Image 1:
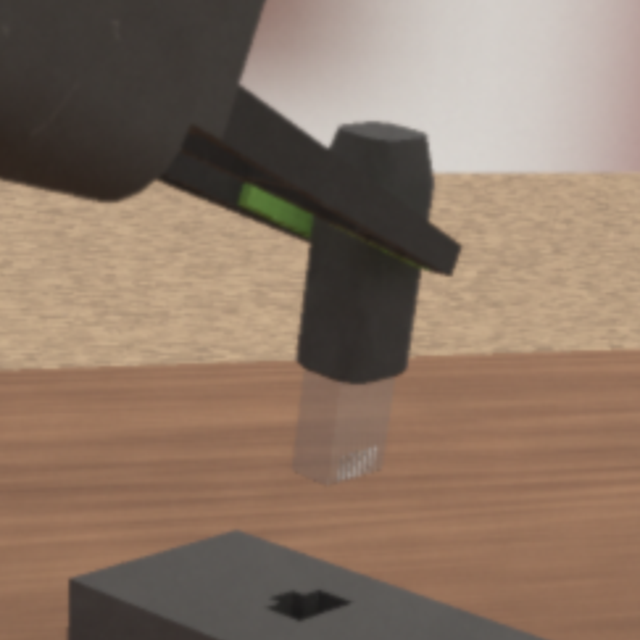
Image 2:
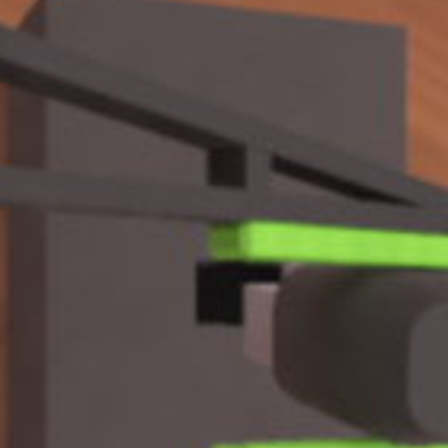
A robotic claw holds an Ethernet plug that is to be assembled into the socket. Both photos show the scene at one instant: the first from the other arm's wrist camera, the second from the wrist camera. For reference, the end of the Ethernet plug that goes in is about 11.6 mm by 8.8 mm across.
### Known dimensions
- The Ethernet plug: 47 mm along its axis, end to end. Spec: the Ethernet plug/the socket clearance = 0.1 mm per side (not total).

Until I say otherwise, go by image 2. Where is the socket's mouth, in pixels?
(254, 293)
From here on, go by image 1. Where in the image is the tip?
(336, 471)
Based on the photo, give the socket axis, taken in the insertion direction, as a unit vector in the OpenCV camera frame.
[-0.05, 0.92, 0.38]
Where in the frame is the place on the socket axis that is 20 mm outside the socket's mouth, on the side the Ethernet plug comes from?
(319, 471)
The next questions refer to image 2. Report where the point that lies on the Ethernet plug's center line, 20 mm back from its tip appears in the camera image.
(371, 338)
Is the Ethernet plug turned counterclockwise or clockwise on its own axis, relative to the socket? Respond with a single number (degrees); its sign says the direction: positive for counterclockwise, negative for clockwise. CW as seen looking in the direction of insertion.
0.0
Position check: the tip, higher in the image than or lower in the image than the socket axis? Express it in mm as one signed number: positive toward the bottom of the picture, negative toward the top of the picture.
3
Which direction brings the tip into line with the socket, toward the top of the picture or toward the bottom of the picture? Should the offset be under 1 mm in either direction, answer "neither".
up
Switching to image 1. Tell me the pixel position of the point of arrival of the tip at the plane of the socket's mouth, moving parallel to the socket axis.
(326, 611)
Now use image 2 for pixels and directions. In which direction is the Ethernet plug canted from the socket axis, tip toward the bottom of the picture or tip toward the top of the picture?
up
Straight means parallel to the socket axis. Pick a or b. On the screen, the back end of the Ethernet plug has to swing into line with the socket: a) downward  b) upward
b
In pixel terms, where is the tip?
(308, 321)
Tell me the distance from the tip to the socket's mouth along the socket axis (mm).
21
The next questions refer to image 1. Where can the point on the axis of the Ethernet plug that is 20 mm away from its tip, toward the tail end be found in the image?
(355, 331)
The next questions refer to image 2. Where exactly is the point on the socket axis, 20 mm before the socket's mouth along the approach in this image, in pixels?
(307, 286)
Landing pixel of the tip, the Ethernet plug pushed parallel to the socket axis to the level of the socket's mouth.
(253, 324)
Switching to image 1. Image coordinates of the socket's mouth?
(309, 605)
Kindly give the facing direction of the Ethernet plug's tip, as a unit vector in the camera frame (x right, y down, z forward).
[-0.10, 0.89, 0.44]
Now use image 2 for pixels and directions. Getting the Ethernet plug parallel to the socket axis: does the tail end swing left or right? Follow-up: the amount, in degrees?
0.9° right
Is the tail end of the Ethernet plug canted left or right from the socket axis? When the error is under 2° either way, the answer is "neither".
neither
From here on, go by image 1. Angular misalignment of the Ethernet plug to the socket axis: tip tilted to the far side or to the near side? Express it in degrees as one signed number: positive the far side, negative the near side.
3.9
